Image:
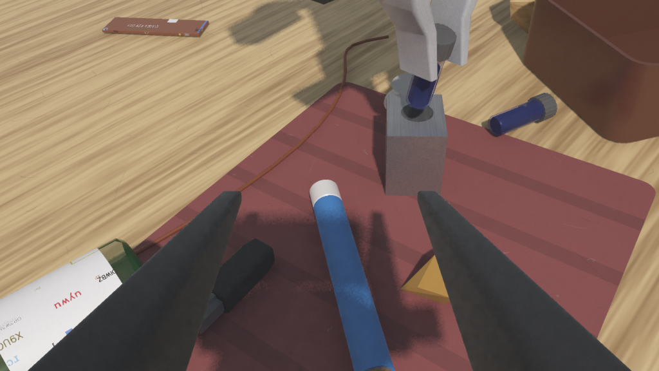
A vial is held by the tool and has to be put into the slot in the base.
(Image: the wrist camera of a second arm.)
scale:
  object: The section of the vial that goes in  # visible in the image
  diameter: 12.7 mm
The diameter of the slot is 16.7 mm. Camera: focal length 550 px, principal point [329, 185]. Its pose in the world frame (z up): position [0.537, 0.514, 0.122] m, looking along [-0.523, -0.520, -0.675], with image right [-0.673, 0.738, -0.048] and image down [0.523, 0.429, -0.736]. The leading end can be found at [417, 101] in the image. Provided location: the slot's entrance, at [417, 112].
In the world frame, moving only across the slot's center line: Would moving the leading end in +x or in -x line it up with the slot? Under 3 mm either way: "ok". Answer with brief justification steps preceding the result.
Move right ≈ 0.1 mm, along [-0.55, 0.84, 0.00]
Move away from the camera ≈ 1.1 mm, along [-0.84, -0.55, 0.00]
x: 0.1 × -0.55 + 1.1 × -0.84 = -1.0 mm
=> ok
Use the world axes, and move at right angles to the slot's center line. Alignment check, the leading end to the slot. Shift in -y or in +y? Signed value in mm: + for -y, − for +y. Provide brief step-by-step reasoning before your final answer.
Move right ≈ 0.1 mm, along [-0.55, 0.84, 0.00]
Move away from the camera ≈ 1.1 mm, along [-0.84, -0.55, 0.00]
y: 0.1 × 0.84 + 1.1 × -0.55 = -0.5 mm
=> 0.5
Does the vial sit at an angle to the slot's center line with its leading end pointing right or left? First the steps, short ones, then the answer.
Leading end at [417, 101]
30 mm back along its center line: [432, 54]
If it were straight, that would be at [421, 47]
The difference has a component of 11.6 px right
At about 2.17 px/mm, that's 11.6 / 2.17 = 5.3 mm
Its back end leans asin(5.3 / 30) = 10° that way, so its leading end points left
=> Left
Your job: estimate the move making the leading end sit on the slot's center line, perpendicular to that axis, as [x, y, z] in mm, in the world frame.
[-1.0, -0.5, 0.0]
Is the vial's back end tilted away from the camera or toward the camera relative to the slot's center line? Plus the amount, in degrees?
8 degrees toward
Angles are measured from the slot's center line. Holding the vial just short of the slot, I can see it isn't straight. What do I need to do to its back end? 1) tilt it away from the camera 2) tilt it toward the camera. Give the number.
1
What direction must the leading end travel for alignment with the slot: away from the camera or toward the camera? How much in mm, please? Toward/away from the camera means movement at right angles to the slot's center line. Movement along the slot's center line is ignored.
1.1 mm away
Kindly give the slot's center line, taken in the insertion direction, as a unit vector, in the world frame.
[0.00, 0.00, -1.00]
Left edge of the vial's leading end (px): [406, 99]
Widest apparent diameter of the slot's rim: 33 px
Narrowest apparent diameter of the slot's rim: 19 px
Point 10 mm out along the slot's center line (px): [418, 95]
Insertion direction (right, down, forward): [0.05, 0.74, 0.67]
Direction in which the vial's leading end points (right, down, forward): [-0.11, 0.61, 0.78]
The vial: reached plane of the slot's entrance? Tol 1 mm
No
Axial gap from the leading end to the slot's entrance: 7.3 mm
